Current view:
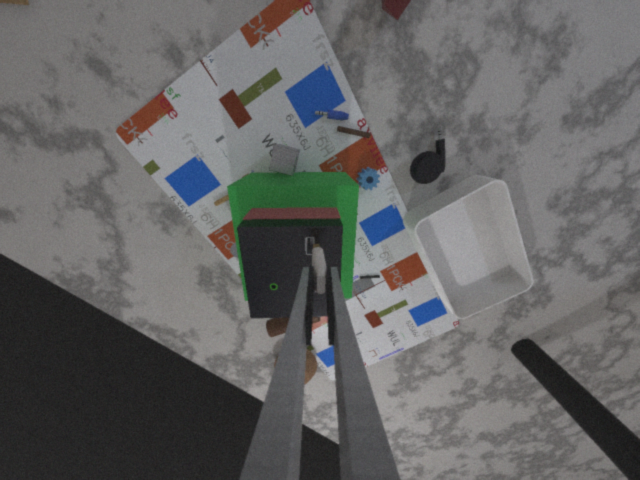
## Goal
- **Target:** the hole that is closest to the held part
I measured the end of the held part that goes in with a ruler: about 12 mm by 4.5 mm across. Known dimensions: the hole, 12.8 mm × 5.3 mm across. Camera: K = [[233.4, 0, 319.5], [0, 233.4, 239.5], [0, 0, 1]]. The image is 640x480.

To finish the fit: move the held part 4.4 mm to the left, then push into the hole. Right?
Not yet. Tilt the held part's back end 2 degrees to the left, pivoting on its leading end. Then make that move, and slide it straight in.
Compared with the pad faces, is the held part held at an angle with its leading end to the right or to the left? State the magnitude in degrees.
left, 5 degrees
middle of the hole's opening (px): (310, 246)
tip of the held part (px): (316, 251)
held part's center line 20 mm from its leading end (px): (318, 266)
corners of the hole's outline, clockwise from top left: (306, 238), (313, 238), (313, 253), (306, 253)
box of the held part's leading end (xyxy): [312, 243, 319, 259]
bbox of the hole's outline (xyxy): [306, 238, 313, 253]
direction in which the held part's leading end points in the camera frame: [-0.08, -0.39, 0.92]
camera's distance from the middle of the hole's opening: 17.2 cm
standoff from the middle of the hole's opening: 9.5 mm
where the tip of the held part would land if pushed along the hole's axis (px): (315, 246)
